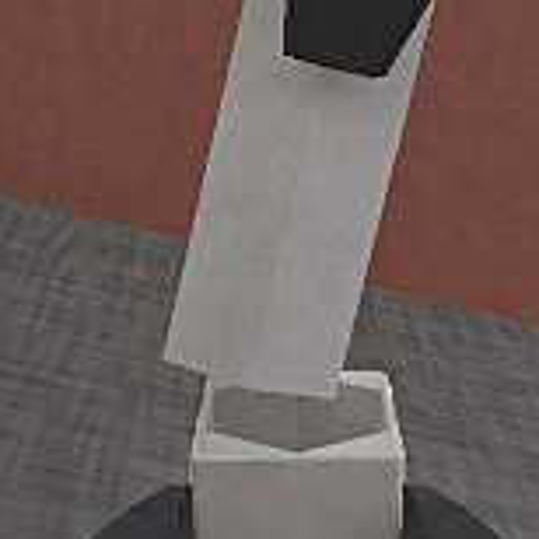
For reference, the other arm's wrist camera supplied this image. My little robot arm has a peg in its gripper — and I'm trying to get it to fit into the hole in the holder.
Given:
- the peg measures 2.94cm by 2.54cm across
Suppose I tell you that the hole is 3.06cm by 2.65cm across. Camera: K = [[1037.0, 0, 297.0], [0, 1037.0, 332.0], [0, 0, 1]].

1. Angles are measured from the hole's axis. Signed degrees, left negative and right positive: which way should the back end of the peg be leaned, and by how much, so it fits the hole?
-13.9°
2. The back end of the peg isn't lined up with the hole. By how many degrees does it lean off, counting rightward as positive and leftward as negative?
+13.9°
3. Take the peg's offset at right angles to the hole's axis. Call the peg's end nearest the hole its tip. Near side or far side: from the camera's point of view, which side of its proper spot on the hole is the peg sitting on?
Far side
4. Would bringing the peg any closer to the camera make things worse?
No
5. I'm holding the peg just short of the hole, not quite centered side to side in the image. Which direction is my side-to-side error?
Leftward.
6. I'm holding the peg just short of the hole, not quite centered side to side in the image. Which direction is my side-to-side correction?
Rightward.
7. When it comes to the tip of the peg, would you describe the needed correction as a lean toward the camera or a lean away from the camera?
Away
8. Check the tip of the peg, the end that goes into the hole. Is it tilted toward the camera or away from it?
Toward the camera
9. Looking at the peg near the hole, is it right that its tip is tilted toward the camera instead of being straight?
Yes
